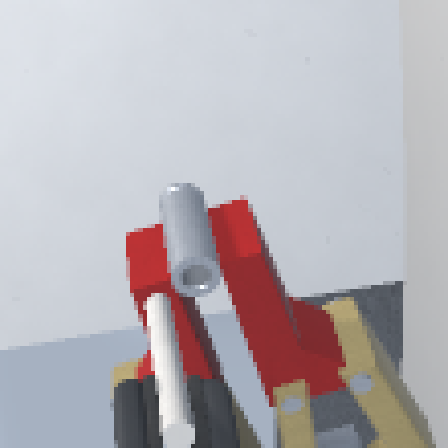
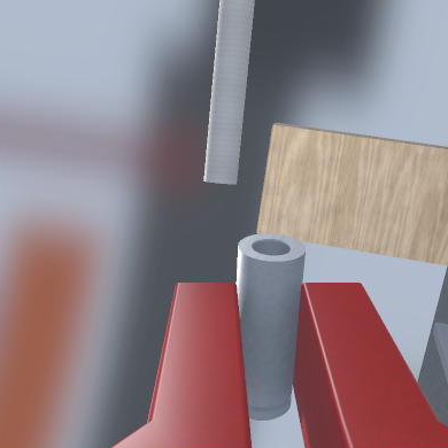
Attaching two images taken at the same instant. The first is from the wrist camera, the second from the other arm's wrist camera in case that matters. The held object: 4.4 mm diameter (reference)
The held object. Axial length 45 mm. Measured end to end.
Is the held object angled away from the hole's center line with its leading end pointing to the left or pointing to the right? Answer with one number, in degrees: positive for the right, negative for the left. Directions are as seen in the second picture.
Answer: -2.9
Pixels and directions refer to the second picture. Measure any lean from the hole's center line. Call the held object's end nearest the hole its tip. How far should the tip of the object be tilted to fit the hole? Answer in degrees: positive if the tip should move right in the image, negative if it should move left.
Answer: +2.9°
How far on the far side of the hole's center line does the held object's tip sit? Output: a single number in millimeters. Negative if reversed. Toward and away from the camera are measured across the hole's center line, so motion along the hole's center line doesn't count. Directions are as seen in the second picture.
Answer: +2
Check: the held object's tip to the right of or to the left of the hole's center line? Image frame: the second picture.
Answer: left
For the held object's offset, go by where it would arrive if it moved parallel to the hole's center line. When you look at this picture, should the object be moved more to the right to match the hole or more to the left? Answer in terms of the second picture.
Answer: right
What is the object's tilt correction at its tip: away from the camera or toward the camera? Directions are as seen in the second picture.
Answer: The tip needs 15.9° away from the camera.
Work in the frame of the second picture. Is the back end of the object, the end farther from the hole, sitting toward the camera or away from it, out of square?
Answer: Away from it
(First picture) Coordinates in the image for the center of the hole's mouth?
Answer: [196, 277]
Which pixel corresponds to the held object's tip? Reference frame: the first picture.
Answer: [157, 305]
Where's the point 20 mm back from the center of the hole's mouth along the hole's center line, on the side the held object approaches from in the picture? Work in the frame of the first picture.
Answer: [210, 349]
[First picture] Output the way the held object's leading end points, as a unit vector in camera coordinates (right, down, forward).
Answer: [0.03, -0.42, 0.91]
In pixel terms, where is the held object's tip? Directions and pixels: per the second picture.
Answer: [220, 182]
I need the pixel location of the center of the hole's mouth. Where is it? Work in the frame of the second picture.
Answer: [271, 246]
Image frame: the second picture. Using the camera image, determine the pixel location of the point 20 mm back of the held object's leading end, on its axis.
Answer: [235, 23]
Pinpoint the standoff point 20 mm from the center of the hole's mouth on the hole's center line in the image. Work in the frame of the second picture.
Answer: [282, 95]
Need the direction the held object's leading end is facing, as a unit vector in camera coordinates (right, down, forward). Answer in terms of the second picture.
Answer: [-0.09, 0.98, 0.19]
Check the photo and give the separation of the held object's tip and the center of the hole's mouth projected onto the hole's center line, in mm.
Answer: 8 mm
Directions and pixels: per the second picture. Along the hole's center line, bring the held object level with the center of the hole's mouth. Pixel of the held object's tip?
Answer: [218, 238]
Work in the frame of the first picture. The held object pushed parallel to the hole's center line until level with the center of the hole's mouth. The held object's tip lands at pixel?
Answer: [154, 277]
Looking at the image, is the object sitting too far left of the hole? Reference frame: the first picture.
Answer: Yes
